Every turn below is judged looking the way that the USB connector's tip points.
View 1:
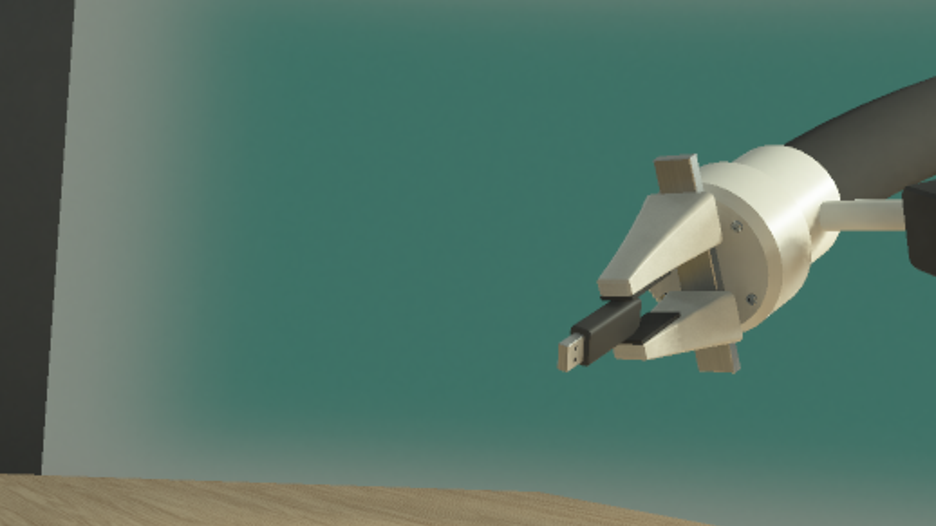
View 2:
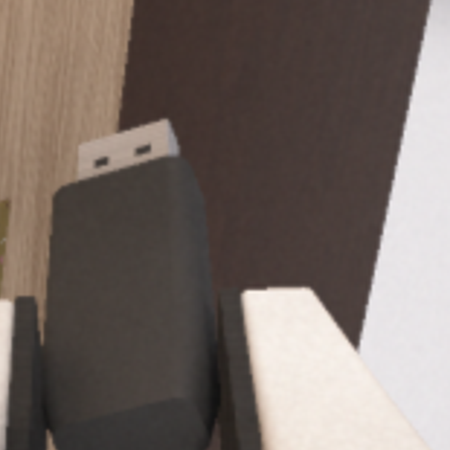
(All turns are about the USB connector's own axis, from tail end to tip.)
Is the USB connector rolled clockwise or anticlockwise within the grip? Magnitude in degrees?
Anticlockwise, 18°
